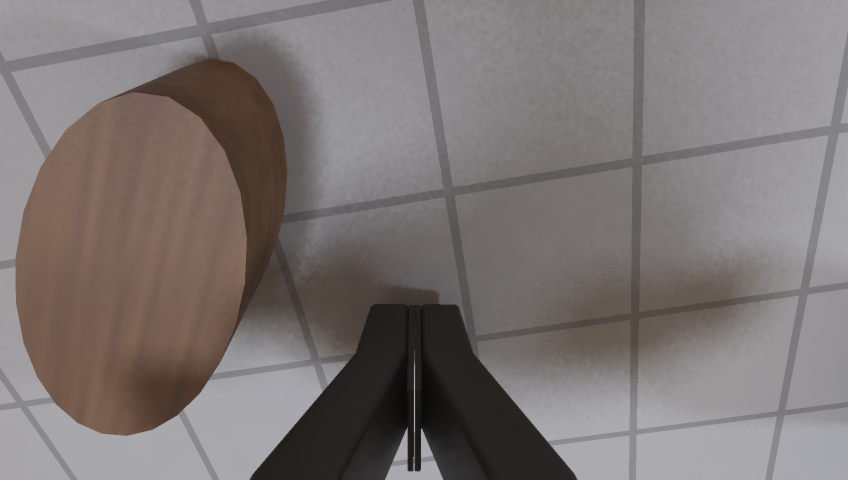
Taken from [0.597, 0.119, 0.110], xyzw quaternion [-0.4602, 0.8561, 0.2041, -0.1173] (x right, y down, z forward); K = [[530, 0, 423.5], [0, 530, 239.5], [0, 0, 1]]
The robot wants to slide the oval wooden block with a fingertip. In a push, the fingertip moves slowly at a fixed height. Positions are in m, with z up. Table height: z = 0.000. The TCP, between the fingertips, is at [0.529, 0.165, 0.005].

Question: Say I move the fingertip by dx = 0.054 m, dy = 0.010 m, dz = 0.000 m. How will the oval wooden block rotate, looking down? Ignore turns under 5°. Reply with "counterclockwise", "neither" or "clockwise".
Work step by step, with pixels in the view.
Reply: The push goes from [414, 342] to [234, 198].
In the view, it goes mostly left.
The center of mass is at [166, 250]. Projected to the push's height, it's at [187, 227].
The push's line passes above the center of mass.
Pushing left, above the center of mass, turns it counterclockwise.
Answer: counterclockwise

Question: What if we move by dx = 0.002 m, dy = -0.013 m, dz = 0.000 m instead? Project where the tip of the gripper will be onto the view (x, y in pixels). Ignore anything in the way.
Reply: [455, 311]
